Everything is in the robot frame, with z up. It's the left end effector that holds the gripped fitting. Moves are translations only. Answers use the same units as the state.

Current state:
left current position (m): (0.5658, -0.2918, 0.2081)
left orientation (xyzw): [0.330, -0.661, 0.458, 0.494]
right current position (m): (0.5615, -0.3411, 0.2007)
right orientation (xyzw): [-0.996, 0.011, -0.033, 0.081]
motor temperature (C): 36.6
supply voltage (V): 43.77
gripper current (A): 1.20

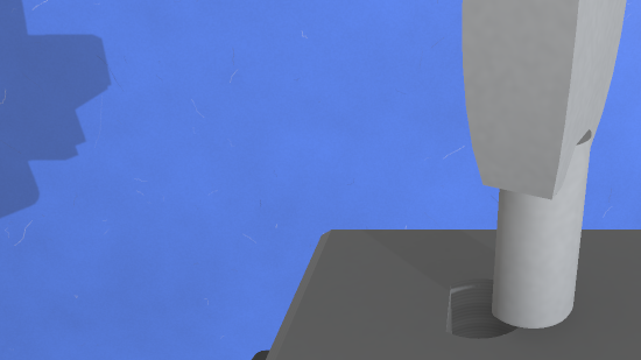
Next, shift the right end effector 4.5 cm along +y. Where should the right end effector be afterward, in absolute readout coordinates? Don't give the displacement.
(0.5615, -0.2961, 0.2007)
